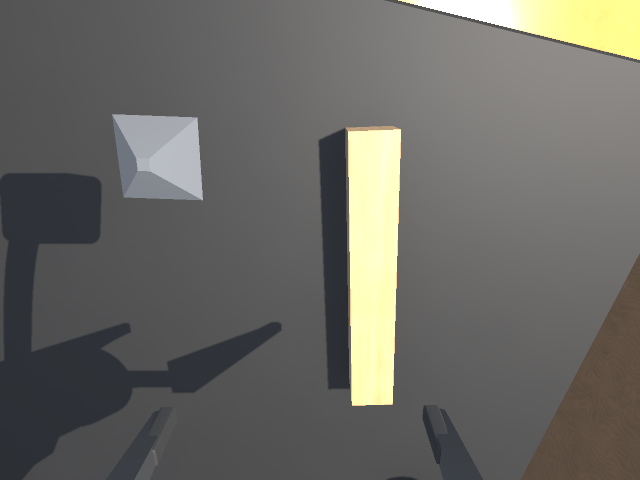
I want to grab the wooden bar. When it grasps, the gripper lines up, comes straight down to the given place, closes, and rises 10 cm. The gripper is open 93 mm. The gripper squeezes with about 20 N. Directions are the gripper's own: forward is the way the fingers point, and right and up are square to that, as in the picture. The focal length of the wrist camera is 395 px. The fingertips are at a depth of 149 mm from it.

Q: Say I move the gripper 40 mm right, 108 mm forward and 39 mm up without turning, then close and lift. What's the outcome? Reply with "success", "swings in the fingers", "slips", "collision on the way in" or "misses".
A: success

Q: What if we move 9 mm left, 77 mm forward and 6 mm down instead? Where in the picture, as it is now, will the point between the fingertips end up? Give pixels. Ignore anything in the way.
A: (290, 318)

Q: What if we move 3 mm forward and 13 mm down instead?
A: (300, 433)
